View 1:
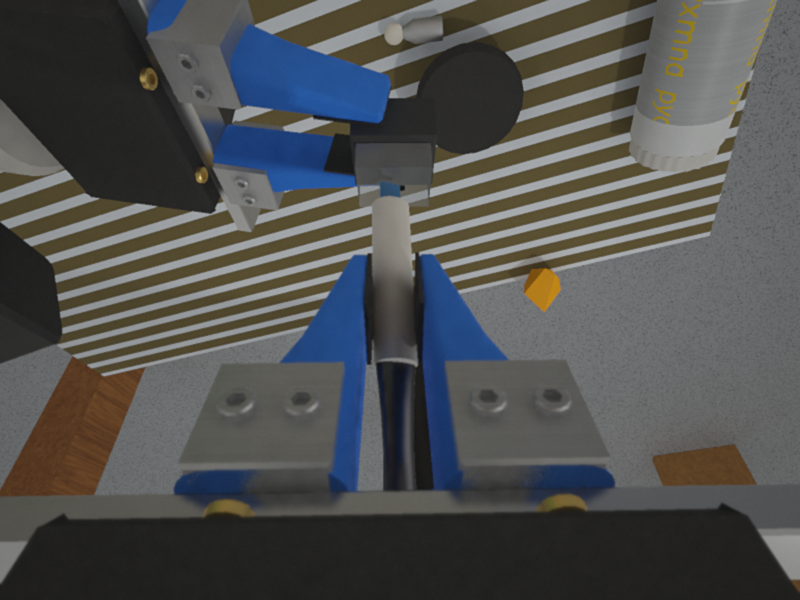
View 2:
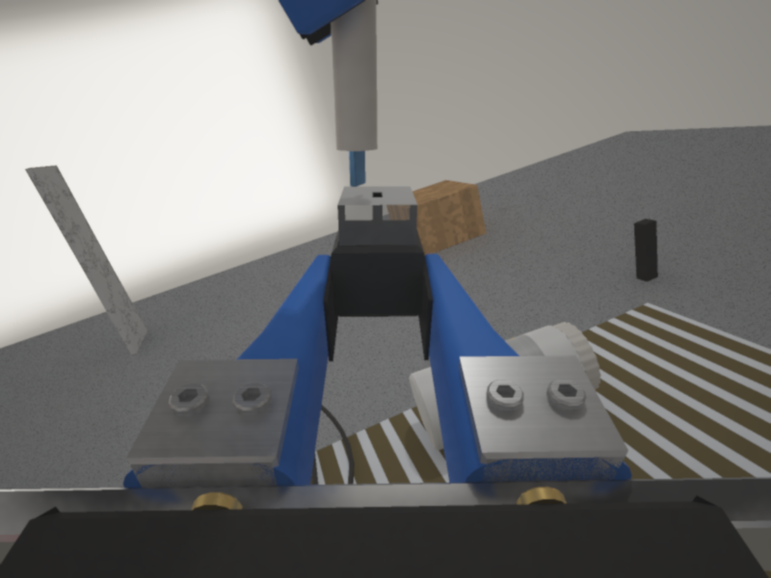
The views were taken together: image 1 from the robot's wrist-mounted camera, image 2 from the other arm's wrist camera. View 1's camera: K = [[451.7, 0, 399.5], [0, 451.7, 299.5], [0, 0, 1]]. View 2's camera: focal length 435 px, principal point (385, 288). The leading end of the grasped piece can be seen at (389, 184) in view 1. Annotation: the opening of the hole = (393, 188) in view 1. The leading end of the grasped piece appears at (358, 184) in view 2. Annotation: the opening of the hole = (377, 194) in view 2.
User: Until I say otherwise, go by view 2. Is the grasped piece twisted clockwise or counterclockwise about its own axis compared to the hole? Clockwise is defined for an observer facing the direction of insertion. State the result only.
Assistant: clockwise
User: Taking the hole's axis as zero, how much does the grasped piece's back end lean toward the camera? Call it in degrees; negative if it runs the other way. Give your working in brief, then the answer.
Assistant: If it were straight, the grasped piece would be seen about 80° from end-on
It's seen about 81° from end-on
Its back end leans 81 - 80 = 1° away from the camera, so its tip points toward the camera
So: -1
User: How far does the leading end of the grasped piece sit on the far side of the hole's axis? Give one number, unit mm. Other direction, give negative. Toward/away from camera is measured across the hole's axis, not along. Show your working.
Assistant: View 2: tip at (358, 184), hole at (377, 194)
View 1: tip at (389, 184), hole at (393, 188)
Let g be the gap along the axis, d the offset away from view 2's camera, and s the offset to the right in view 2
s ≈ -4.0 mm
In view 2 it looks 2.0 mm out along the axis: 0.98 g + 0.2 d = 2.0
In view 1 it looks -1.1 mm across the axis (right is positive): 1.0 d + 0.02 s = -1.1
Solving: g = 2.2 mm, d = -1.0 mm
So: -1.0
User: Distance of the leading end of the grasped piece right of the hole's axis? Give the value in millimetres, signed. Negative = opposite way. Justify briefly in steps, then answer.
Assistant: Tip at (358, 184), hole at (377, 194)
Gap along the axis ≈ 2.3 mm
Pushed straight in, it lands at (358, 195)
Its miss has a component of 19.0 px left
Scale that way ≈ 4.74 px/mm
Offset = 19.0 / 4.74 = 4.0 mm
So: -4.0
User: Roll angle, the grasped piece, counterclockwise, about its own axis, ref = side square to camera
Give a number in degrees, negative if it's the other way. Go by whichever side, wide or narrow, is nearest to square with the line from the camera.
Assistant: -25
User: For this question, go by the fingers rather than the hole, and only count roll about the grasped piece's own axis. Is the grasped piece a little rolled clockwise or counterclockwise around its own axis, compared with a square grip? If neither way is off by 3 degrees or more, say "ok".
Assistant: clockwise
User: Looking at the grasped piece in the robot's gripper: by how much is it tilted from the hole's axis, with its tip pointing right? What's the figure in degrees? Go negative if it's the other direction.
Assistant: 0
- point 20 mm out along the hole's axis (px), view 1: (394, 252)
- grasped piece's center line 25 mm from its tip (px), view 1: (392, 270)
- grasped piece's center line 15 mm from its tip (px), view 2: (355, 106)
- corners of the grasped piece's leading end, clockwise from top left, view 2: (349, 186), (360, 182), (366, 183), (355, 187)
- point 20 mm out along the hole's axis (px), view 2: (376, 91)
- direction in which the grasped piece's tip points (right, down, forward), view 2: [0.00, 0.92, 0.38]
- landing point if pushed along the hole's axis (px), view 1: (389, 177)
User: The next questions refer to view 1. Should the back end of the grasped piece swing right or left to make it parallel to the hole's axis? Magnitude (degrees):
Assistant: 1 degree left
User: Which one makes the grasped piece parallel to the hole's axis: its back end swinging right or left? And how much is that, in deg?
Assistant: 1 degree left
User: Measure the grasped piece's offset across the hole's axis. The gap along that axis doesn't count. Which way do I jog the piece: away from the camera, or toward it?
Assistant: away
